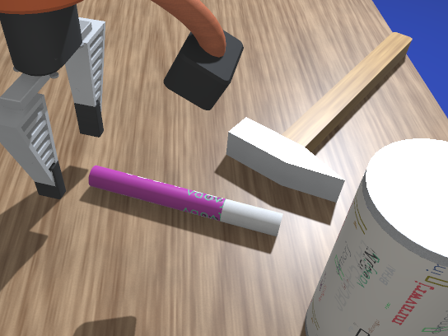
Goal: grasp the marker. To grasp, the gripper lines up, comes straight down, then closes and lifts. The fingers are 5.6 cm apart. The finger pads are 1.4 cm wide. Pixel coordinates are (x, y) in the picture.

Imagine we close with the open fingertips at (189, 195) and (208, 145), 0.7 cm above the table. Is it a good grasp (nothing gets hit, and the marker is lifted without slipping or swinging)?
No
